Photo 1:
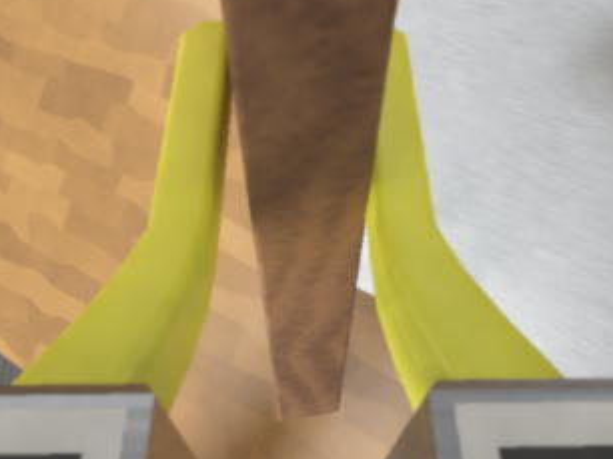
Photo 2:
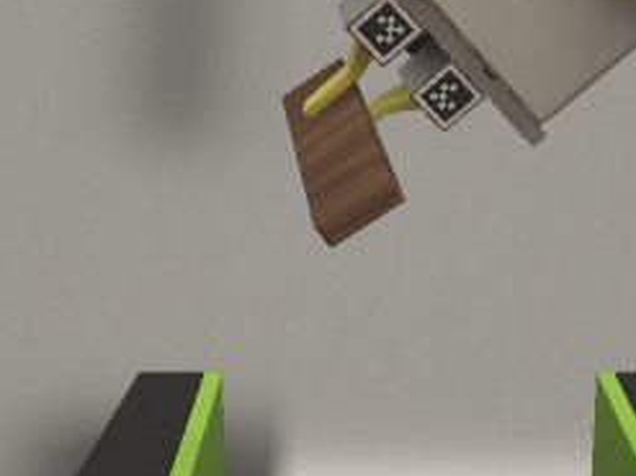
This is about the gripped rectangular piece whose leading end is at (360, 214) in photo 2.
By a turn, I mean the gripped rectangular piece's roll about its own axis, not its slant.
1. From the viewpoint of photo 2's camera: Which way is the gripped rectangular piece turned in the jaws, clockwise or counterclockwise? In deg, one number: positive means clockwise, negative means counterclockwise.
8
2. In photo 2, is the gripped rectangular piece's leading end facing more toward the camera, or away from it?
Toward
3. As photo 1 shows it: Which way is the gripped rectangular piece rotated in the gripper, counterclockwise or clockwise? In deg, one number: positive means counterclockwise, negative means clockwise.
8
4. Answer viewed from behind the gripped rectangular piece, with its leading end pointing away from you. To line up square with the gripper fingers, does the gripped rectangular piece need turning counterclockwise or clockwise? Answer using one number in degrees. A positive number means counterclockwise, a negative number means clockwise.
-8
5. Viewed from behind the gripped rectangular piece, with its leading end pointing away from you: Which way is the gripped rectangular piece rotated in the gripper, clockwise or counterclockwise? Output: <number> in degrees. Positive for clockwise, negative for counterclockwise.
-8
